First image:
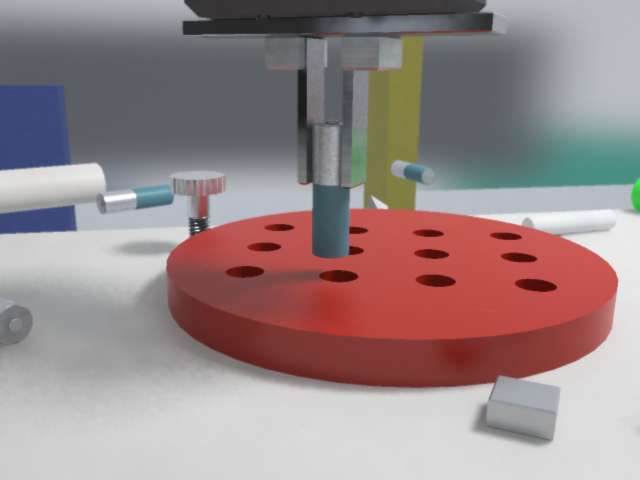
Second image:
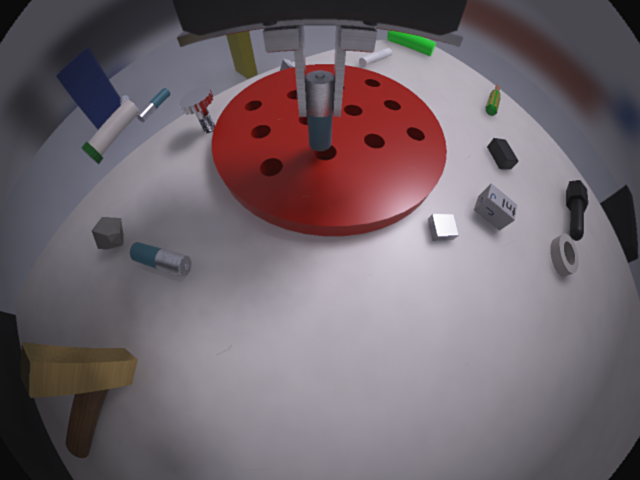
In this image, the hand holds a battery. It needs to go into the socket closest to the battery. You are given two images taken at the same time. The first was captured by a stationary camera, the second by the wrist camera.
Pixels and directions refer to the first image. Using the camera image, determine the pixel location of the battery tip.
(330, 253)
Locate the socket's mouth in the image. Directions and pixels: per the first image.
(338, 276)
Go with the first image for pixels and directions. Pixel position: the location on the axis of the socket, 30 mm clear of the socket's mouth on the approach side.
(339, 200)
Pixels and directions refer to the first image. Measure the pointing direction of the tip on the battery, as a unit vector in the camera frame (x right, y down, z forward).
[-0.01, 0.96, 0.26]
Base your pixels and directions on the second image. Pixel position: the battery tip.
(319, 143)
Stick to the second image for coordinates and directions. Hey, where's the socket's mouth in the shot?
(325, 151)
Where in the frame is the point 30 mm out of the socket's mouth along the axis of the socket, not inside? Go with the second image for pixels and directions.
(326, 118)
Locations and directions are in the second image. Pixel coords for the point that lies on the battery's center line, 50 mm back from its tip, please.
(319, 76)
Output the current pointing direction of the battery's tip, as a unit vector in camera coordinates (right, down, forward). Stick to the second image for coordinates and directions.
[0.00, 0.35, 0.94]
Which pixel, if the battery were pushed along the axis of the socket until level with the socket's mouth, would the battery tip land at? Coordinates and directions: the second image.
(319, 152)
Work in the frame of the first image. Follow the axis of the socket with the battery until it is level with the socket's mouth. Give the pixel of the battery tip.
(330, 274)
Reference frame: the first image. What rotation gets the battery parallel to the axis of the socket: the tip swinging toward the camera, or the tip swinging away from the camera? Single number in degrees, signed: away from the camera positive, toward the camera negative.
0
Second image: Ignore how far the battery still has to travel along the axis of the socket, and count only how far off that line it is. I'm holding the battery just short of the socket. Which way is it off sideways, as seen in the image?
Left.
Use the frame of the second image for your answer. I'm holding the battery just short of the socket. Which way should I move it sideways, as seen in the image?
Right.
